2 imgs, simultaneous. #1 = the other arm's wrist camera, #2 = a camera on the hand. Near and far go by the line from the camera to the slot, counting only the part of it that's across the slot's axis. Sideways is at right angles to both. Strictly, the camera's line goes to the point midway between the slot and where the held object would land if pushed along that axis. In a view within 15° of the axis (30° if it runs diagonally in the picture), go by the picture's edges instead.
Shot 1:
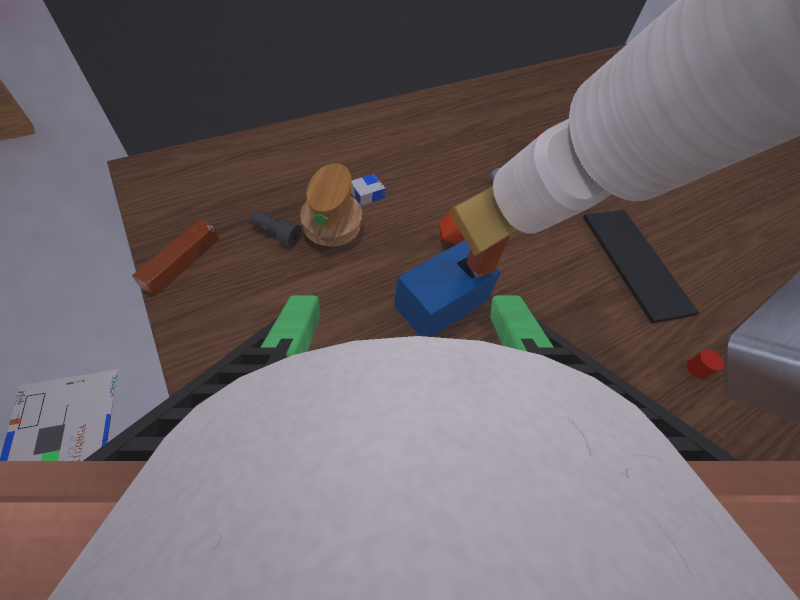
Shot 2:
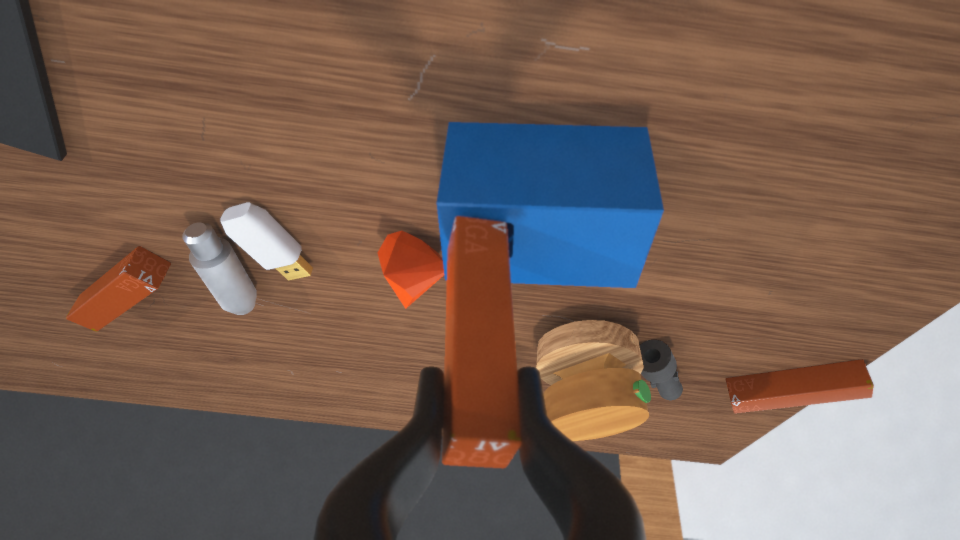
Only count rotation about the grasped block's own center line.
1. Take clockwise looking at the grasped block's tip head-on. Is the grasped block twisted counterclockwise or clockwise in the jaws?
counterclockwise
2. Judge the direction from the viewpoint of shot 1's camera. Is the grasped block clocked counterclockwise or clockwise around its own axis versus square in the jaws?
clockwise
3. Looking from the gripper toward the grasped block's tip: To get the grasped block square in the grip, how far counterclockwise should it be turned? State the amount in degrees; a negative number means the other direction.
+12
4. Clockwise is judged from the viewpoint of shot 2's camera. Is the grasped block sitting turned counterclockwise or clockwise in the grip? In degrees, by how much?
12° clockwise
